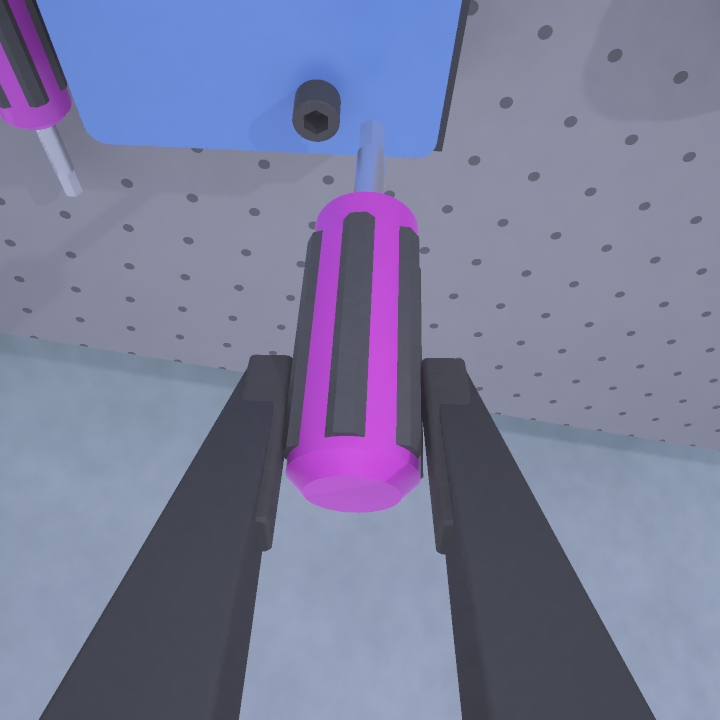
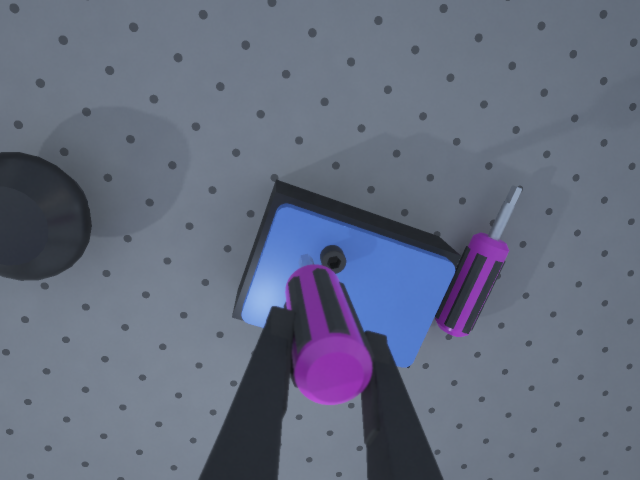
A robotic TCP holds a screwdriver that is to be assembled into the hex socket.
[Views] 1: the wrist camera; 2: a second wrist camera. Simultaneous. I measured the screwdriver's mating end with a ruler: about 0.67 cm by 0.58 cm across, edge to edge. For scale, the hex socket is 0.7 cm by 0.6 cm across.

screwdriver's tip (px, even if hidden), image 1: (372, 129)
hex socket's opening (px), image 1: (315, 122)
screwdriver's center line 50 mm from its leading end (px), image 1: (363, 287)
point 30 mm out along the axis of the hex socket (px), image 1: (308, 205)
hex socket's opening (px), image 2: (334, 262)
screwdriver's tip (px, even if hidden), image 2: (305, 259)
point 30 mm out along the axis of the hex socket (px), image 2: (342, 287)
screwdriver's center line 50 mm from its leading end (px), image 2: (317, 307)
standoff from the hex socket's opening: 4.2 mm
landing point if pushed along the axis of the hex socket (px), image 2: (304, 256)
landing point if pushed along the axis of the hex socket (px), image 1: (372, 119)
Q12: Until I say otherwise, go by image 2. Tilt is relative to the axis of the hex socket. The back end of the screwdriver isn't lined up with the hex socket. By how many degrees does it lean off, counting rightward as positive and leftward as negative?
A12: +2°
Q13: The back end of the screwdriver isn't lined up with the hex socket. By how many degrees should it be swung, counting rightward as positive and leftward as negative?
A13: -2°
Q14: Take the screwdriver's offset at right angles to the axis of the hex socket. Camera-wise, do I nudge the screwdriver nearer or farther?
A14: farther
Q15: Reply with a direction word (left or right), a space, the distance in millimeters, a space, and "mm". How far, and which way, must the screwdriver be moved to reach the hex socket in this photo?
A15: right 12.6 mm
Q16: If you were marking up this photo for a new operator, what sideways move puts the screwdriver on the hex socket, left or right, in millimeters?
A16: Right, 12.6 mm
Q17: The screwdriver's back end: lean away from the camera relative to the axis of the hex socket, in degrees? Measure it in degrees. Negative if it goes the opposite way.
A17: +1
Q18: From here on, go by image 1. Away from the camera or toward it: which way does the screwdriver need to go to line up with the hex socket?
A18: away
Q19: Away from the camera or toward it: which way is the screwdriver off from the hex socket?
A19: toward
